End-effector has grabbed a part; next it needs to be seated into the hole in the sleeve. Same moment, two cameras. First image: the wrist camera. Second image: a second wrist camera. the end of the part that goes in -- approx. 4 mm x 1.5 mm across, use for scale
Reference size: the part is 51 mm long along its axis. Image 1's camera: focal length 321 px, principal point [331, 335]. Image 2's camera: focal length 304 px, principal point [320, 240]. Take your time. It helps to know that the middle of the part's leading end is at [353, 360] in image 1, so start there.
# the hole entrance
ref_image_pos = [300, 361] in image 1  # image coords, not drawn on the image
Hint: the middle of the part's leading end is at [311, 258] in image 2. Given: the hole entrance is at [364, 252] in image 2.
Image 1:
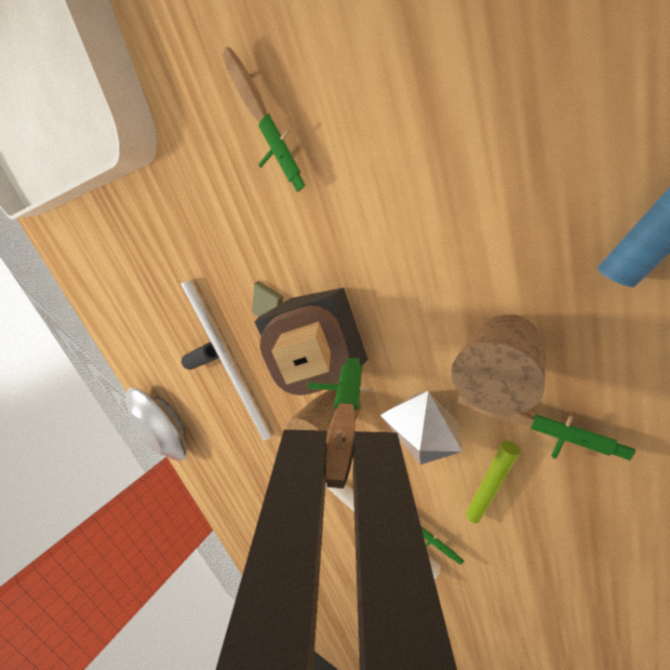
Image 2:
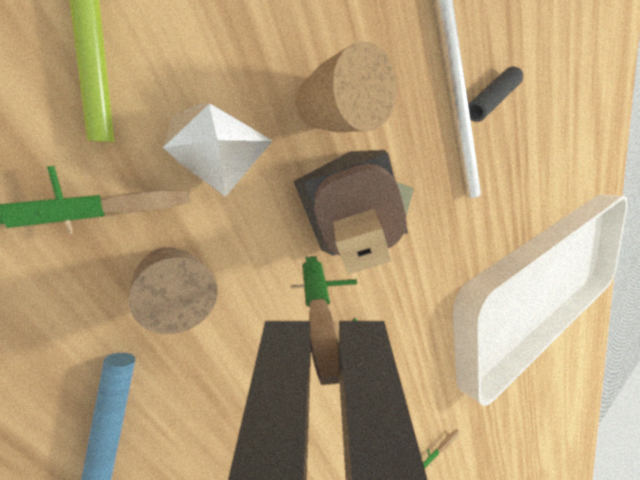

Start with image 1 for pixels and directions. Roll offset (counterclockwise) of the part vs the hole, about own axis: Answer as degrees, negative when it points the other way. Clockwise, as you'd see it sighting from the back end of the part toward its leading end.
-18
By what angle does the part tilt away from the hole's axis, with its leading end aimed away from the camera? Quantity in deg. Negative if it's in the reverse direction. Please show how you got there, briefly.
Leading end at [353, 360]
50 mm back along its center line: [335, 478]
If it were straight, that would be at [360, 466]
The difference has a component of 15.8 px away from the camera
At about 4.06 px/mm, that's 15.8 / 4.06 = 3.9 mm
Its back end leans asin(3.9 / 50) = 4° that way, so its leading end points towards the camera
Final answer: -4
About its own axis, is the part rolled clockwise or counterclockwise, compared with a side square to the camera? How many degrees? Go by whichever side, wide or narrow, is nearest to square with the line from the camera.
Counterclockwise, 7°
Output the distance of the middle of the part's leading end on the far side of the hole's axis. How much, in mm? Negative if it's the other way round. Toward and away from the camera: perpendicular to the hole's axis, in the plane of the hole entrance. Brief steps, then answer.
Image 1: leading end at [353, 360], hole at [300, 361]
Image 2: leading end at [311, 258], hole at [364, 252]
Let g be the gap along the axis, d the offset away from image 1's camera, and s the offset to the right in image 1
s ≈ 17.9 mm
In image 1 it looks -5.5 mm out along the axis: 0.43 g + 0.89 d - 0.17 s = -5.5
In image 2 it looks -2.6 mm out along the axis: 0.51 g - 0.79 d - 0.33 s = -2.6
Solving: g = 1.3 mm, d = -3.4 mm
Final answer: -3.4
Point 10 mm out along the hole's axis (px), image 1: [296, 374]
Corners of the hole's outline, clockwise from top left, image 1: [293, 360], [305, 357], [307, 362], [295, 365]
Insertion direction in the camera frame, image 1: [0.03, -0.34, 0.94]
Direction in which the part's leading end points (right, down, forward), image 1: [0.13, -0.40, 0.91]
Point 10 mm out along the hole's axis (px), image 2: [368, 268]
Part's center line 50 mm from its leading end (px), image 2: [328, 374]
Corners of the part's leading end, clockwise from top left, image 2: [305, 256], [316, 255], [316, 259], [305, 260]
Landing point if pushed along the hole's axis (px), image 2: [311, 256]
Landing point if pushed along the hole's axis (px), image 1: [353, 358]
